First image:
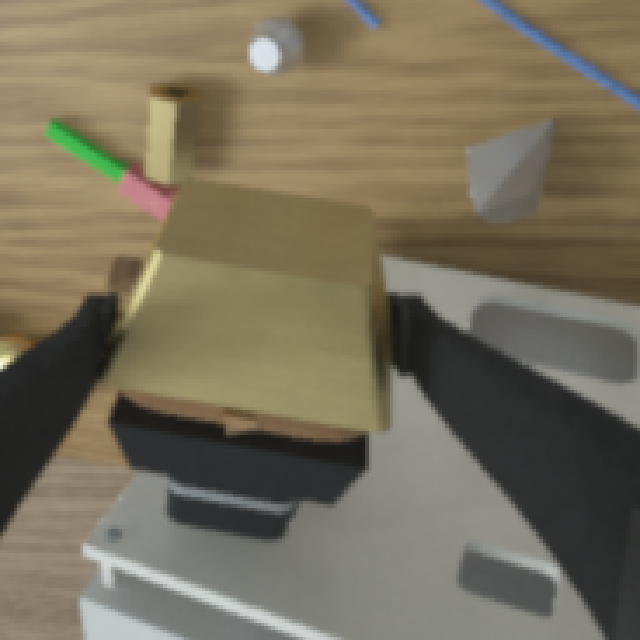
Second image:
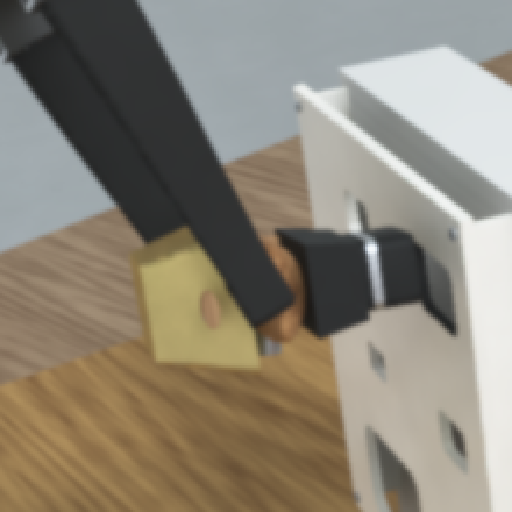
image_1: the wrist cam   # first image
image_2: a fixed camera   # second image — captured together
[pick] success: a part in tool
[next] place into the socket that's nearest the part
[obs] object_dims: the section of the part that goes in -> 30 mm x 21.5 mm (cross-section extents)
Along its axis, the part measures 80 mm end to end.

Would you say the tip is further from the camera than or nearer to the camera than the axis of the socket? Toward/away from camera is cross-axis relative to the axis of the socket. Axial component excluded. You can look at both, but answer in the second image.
Nearer
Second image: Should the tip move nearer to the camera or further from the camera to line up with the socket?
Further
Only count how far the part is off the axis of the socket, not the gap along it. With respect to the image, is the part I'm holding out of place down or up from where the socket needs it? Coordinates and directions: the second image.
up
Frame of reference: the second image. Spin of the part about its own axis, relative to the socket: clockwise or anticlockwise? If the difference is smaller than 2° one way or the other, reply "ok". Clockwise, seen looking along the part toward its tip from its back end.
Anticlockwise
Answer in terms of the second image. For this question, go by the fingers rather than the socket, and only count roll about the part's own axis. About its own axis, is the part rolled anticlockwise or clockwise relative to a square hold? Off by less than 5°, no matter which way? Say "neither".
Clockwise
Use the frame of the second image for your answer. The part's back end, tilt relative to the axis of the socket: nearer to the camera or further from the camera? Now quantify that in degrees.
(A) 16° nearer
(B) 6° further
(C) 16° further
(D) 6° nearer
B
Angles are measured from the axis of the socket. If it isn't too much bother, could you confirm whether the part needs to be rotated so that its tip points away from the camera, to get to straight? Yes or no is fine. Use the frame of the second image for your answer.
Yes
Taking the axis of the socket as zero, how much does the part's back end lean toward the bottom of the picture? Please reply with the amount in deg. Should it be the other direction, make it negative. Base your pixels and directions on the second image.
-5
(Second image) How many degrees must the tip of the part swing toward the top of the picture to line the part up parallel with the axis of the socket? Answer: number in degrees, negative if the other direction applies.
5
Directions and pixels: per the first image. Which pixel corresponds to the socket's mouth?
(241, 491)
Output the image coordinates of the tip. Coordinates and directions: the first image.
(230, 499)
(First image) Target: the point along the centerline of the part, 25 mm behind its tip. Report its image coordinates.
(240, 430)
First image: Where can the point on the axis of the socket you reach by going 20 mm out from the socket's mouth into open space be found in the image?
(241, 434)
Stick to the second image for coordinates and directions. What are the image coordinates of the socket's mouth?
(434, 289)
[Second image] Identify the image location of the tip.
(407, 263)
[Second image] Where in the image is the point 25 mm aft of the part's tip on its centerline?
(327, 276)
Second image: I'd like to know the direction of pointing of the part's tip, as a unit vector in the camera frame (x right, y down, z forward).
[0.95, -0.18, 0.27]
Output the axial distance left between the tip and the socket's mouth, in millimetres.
7.2 mm
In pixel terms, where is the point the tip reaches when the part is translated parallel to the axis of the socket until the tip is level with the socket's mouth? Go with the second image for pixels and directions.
(429, 257)
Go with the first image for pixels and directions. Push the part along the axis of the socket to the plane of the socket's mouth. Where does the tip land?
(230, 519)
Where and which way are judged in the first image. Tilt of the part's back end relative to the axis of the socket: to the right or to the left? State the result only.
Right
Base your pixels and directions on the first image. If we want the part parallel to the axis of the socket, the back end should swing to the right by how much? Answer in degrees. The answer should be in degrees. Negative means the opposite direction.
-6
